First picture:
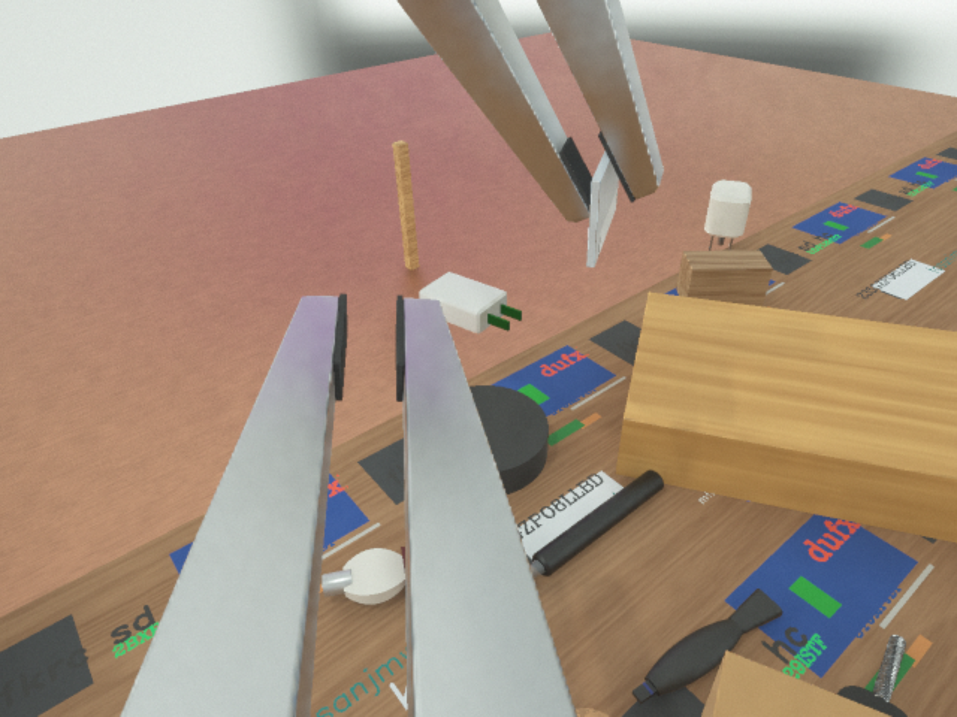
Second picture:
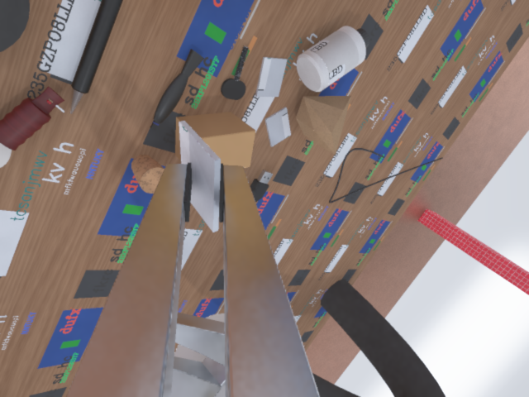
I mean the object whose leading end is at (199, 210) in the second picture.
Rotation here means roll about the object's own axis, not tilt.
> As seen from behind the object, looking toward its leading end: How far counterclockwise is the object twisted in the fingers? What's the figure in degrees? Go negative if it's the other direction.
29.6

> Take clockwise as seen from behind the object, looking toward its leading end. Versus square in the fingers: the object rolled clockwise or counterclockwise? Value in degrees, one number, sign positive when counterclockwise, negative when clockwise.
29.6

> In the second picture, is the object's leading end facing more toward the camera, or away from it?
away

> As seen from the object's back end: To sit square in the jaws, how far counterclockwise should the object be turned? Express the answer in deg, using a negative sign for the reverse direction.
-29.6
